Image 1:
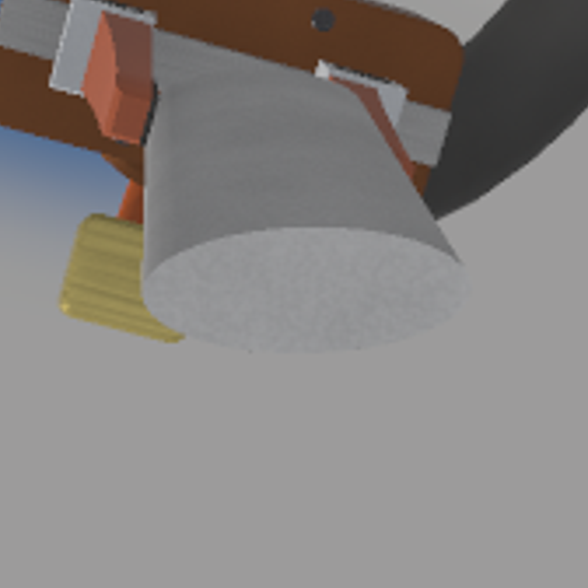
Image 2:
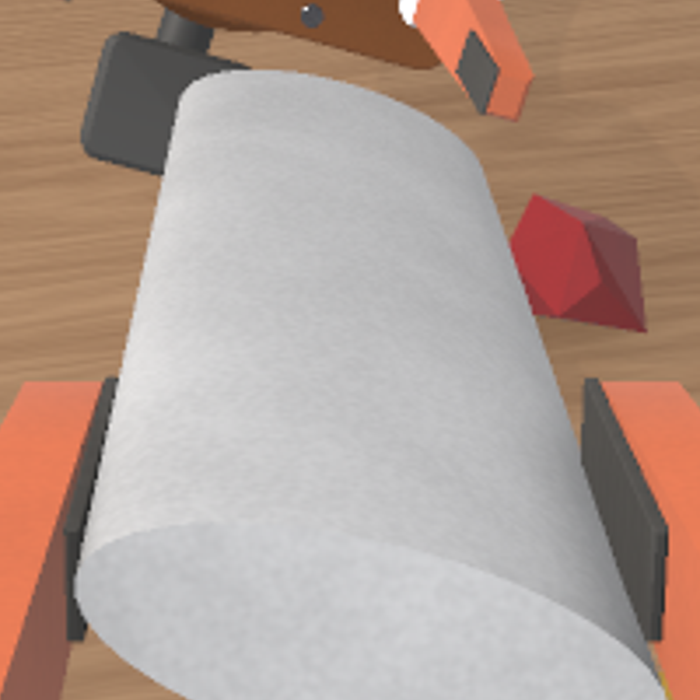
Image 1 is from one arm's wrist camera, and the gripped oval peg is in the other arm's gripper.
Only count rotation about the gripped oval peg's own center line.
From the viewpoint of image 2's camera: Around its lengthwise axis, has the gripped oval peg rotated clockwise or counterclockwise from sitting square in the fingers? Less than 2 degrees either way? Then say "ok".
Clockwise
